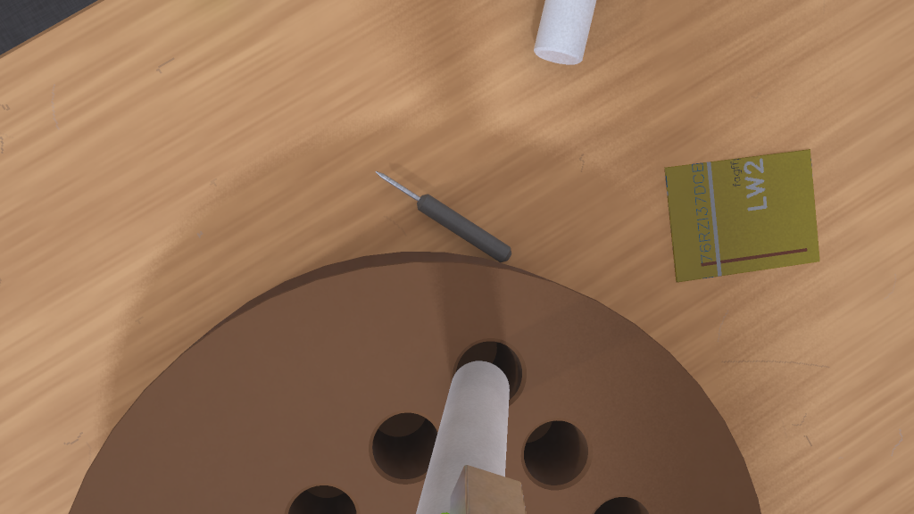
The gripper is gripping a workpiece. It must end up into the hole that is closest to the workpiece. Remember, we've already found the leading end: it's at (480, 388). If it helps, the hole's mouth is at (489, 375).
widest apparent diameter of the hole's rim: 68 px
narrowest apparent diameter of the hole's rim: 65 px
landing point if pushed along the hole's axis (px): (477, 384)
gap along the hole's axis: 0.54 cm
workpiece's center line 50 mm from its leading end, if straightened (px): (507, 428)
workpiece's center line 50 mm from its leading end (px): (470, 447)

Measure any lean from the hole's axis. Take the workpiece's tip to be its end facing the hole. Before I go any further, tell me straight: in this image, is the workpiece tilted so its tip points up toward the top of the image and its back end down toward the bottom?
Yes

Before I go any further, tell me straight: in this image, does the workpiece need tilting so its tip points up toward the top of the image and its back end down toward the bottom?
No

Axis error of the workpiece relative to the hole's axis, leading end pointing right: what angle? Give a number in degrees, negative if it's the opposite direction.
+12.4

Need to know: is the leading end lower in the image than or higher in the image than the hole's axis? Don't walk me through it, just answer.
lower

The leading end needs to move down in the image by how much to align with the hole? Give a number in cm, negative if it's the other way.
-0.33
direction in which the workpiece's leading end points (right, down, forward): [0.09, -0.18, 0.98]
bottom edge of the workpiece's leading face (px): (480, 412)
